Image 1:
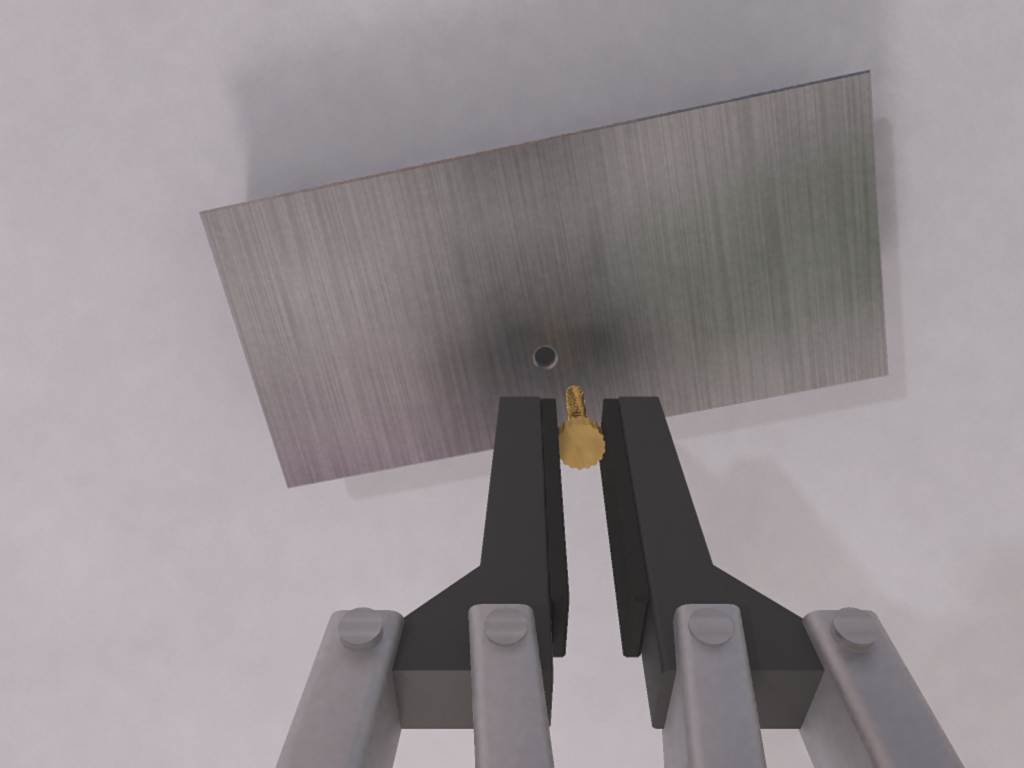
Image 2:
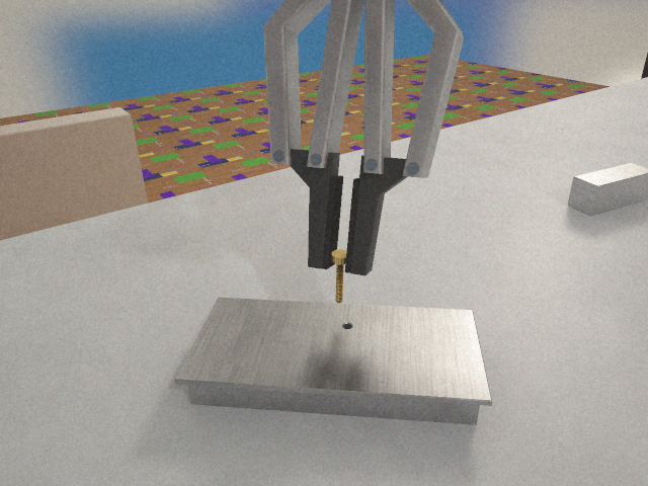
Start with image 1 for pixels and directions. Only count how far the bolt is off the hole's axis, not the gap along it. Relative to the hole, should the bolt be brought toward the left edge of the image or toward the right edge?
It should be brought toward the left edge.
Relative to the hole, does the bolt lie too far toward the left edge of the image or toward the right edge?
It lies too far toward the right edge.
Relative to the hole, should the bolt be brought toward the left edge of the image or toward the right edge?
It should be brought toward the left edge.
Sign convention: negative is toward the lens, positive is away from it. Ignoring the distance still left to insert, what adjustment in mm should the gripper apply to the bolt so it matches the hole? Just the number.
-4.4
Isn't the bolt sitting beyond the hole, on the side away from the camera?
Yes
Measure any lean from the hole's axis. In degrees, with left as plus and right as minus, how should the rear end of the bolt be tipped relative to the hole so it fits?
-2°
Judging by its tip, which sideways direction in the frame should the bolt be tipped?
Left
